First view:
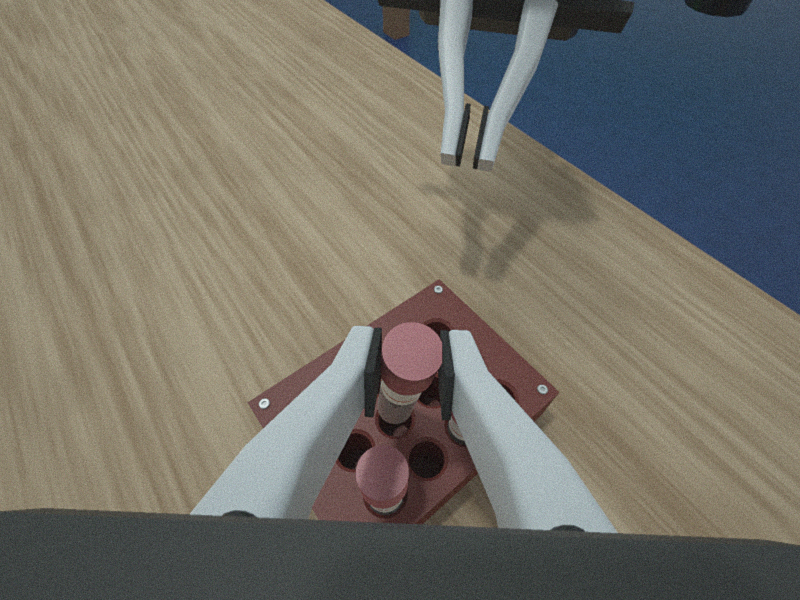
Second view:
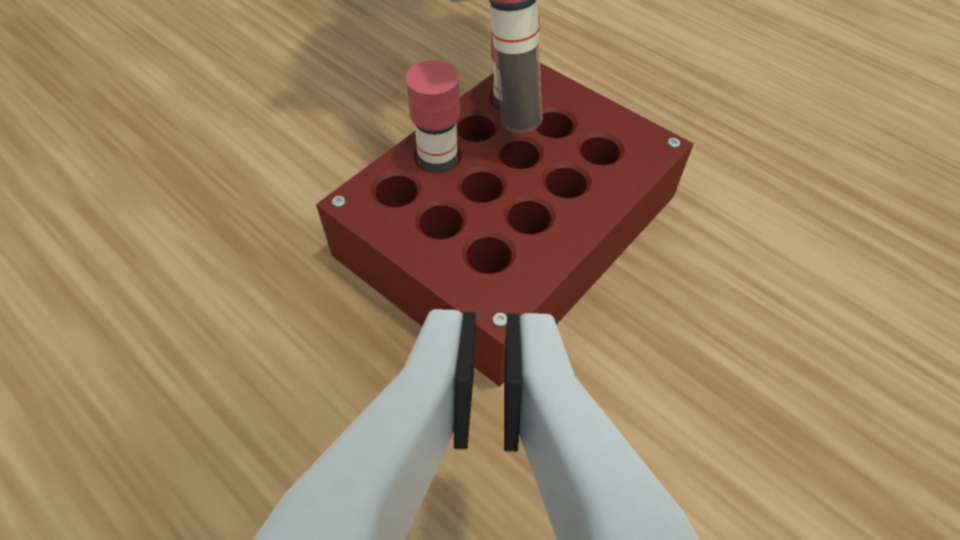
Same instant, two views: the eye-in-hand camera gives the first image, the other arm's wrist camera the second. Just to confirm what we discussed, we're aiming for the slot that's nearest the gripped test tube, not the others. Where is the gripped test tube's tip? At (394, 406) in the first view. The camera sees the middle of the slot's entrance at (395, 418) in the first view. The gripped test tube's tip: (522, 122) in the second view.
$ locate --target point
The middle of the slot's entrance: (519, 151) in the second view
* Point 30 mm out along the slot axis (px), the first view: (394, 390)
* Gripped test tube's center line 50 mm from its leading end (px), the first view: (408, 364)
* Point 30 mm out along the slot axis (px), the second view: (525, 83)
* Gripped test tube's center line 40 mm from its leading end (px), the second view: (513, 10)
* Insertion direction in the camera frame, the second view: [-0.02, 0.58, 0.82]
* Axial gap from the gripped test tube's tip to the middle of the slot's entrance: 13.7 mm
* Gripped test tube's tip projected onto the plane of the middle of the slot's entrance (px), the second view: (519, 151)
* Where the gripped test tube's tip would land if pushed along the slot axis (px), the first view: (395, 418)
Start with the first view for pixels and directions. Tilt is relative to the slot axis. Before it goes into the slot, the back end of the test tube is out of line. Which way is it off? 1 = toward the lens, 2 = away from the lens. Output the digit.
1
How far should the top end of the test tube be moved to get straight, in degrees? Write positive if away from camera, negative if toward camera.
+7°
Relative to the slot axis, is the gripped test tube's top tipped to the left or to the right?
Right
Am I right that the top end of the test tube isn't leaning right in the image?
No
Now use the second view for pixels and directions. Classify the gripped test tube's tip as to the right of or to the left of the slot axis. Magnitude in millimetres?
0.0 mm
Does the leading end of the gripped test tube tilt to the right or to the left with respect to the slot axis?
Right
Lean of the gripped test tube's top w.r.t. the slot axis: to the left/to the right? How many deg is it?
Left, 7 degrees
